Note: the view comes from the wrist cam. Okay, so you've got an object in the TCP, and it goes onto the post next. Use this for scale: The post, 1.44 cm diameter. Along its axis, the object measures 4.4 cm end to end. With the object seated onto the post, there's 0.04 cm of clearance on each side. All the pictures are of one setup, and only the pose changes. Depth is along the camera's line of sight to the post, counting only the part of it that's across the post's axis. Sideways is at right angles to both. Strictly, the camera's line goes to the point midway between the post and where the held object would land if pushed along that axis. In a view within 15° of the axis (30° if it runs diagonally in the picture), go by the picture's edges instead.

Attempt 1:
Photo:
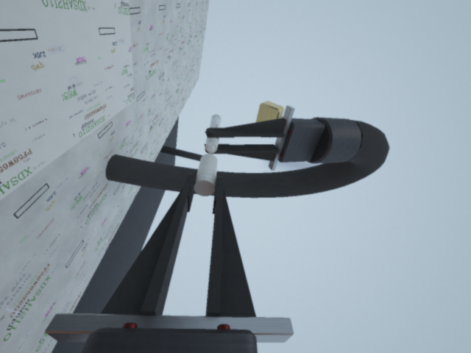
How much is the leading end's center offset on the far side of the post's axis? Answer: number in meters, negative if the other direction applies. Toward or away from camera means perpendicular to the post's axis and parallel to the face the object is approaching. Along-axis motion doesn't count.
0.0000
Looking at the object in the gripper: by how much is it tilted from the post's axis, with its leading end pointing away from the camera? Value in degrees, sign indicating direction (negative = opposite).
0
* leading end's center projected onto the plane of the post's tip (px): (210, 151)

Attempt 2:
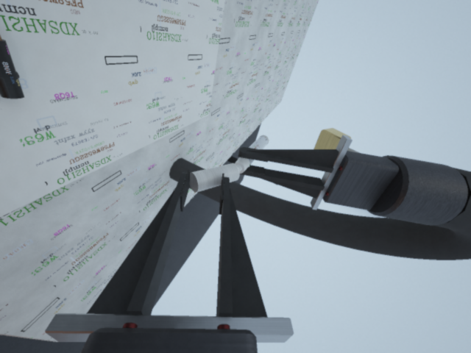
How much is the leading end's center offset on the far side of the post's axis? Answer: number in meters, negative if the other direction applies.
-0.0050
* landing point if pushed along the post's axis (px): (237, 168)

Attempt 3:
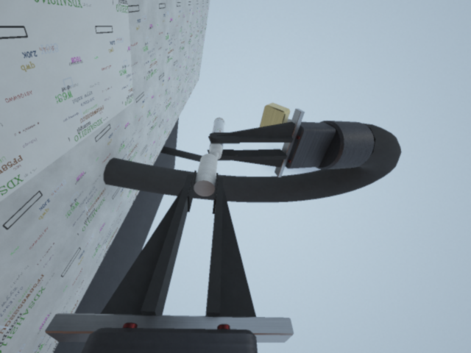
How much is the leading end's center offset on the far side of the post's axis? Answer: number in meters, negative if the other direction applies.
+0.0023
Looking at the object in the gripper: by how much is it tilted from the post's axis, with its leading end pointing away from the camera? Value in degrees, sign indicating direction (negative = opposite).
0
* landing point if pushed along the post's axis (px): (209, 160)

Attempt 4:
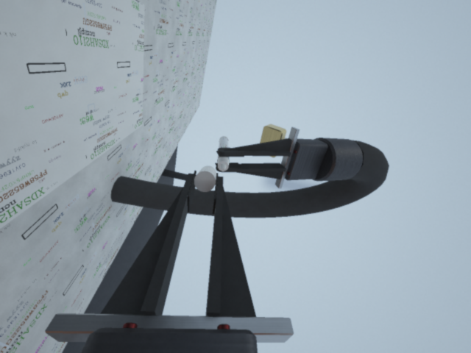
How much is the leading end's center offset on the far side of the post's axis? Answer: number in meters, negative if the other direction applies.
-0.0029
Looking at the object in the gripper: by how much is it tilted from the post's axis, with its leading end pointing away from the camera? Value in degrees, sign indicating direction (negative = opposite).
+20
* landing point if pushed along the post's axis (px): (209, 166)

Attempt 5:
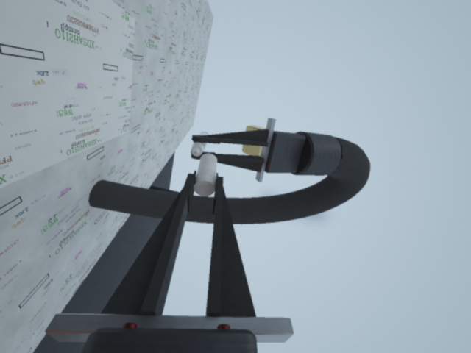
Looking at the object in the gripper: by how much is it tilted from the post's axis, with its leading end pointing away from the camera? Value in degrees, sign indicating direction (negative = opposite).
-14
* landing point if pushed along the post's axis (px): (210, 154)

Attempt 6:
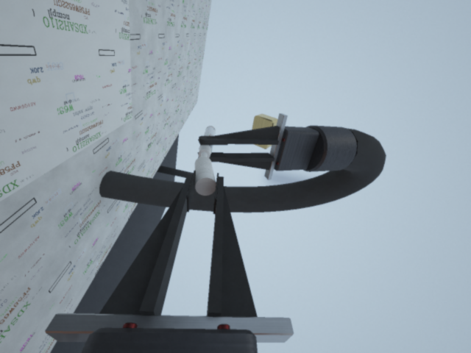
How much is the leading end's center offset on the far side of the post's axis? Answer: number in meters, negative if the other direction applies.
+0.0009
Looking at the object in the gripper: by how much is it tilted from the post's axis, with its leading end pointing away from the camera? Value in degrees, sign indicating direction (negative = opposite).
+3
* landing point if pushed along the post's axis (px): (204, 159)

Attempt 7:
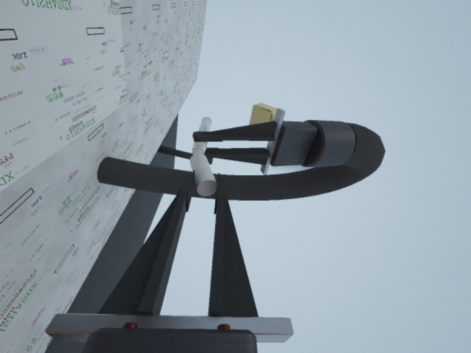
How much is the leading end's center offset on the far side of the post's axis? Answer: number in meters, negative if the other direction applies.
-0.0027
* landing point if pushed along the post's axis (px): (199, 155)

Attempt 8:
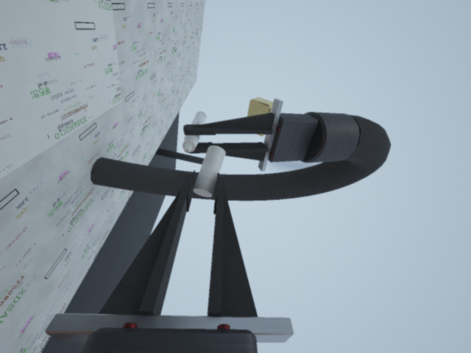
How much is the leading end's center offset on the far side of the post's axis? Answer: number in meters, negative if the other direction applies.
-0.0111
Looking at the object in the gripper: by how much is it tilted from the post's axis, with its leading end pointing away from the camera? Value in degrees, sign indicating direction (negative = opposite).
-32
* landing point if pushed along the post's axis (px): (217, 148)
